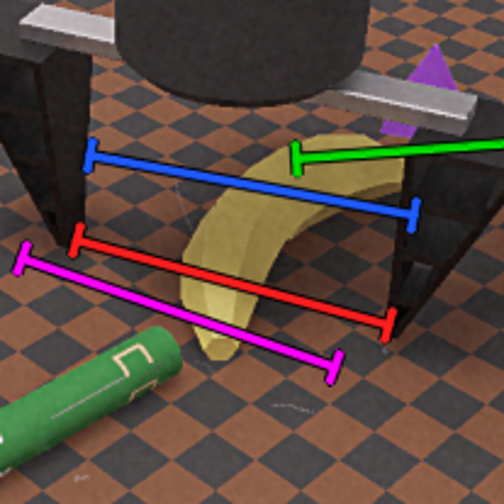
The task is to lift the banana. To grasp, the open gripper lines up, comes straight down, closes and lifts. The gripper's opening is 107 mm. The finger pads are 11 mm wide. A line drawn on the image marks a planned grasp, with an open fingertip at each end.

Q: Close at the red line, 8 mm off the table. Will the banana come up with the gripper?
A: Yes.
